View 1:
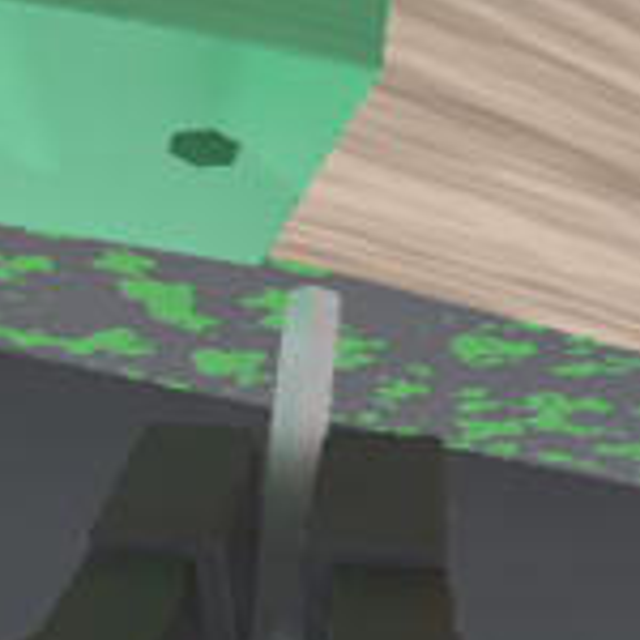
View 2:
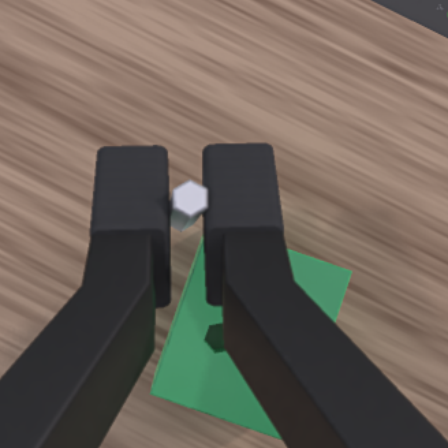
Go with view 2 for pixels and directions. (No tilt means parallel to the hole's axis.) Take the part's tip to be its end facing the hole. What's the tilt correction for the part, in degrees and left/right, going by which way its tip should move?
2.2° right

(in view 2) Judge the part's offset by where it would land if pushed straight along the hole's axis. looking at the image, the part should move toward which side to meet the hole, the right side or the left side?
the right side

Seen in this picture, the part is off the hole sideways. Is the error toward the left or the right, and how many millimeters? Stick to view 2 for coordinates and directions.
Toward the left, 7 mm

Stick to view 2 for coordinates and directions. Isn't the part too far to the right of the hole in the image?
No

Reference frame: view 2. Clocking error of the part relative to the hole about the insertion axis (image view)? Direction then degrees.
CCW 20.4 deg

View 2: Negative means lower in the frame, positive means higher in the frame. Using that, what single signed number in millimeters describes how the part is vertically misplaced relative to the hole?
+23 mm

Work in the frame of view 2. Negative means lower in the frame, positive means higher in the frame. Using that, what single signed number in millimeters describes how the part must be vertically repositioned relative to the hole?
-23 mm

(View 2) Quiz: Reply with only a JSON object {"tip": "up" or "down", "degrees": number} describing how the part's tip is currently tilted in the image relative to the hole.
{"tip": "down", "degrees": 1.5}

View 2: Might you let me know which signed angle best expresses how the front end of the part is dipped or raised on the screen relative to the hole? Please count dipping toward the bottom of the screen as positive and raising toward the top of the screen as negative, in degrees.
+1.5°

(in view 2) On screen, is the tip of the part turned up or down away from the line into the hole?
down
